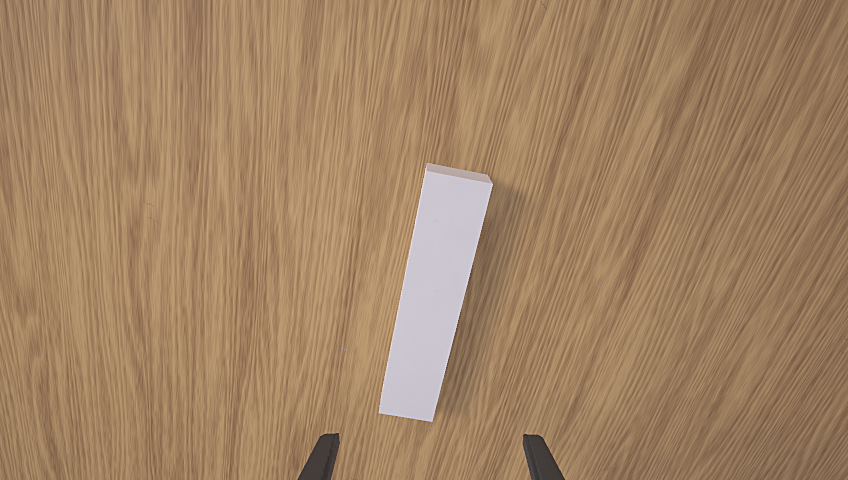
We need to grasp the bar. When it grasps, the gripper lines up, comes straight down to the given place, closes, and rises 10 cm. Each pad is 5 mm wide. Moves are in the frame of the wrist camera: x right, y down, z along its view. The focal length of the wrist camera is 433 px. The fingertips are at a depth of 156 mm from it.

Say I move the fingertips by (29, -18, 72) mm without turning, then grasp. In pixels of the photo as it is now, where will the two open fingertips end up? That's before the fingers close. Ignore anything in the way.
(420, 342) and (546, 342)

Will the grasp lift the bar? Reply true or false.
false

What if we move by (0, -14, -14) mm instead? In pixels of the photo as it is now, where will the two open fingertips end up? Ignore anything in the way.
(331, 415) and (532, 416)

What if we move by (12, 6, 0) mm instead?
(373, 453) and (557, 454)

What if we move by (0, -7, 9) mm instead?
(344, 408) and (517, 409)
